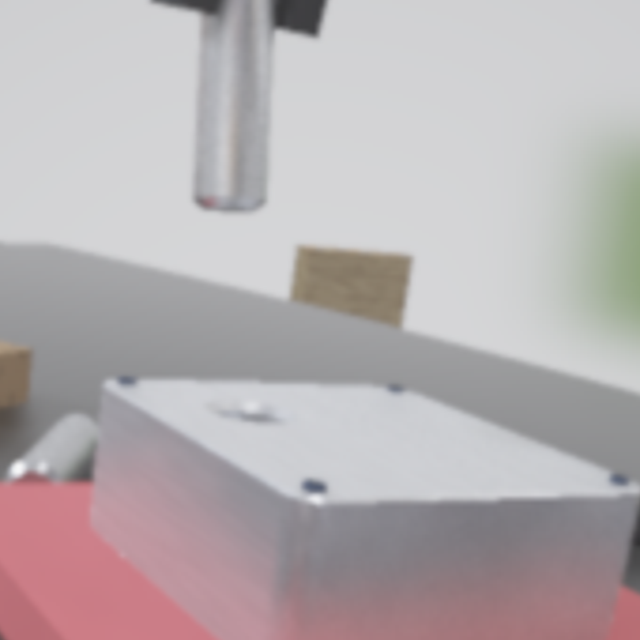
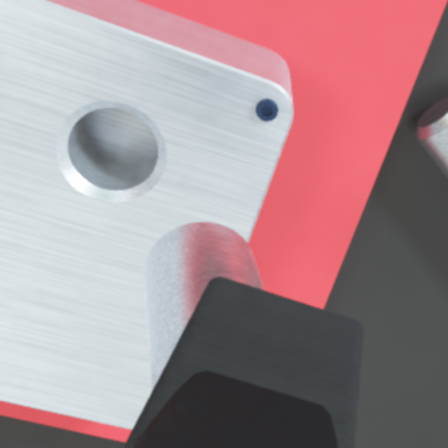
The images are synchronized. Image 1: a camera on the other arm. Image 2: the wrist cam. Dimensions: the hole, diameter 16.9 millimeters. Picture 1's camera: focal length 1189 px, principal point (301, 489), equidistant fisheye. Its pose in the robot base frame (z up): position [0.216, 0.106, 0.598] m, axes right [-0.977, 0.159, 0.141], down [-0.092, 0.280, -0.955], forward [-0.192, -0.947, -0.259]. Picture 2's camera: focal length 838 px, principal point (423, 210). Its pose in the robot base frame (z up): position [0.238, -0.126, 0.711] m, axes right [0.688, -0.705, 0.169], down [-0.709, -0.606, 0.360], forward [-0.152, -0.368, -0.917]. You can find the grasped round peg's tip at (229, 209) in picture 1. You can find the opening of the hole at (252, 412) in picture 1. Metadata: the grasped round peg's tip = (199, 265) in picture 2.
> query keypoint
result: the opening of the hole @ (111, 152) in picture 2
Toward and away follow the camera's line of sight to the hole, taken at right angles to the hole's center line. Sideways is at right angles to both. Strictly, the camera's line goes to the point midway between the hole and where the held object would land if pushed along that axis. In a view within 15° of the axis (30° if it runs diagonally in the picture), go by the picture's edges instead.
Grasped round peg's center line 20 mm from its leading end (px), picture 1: (232, 120)
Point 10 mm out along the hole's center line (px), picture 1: (258, 365)
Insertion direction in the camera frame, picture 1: [-0.14, 0.96, 0.26]
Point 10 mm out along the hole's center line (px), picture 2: (102, 169)
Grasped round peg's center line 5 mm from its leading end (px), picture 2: (202, 280)
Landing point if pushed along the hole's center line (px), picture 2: (215, 179)
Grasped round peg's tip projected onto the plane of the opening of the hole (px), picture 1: (205, 390)

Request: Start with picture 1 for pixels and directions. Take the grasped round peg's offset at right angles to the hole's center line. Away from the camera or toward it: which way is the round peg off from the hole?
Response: away

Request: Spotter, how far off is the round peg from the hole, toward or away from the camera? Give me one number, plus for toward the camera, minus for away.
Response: -17.0 mm

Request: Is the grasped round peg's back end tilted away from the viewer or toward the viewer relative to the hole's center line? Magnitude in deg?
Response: Away, 7°

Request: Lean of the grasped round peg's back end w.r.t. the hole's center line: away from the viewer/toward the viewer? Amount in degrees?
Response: Away, 7°

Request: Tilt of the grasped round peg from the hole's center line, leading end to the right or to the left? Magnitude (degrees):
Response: Right, 6°

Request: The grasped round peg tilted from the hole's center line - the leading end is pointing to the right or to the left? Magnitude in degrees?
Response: Right, 6°
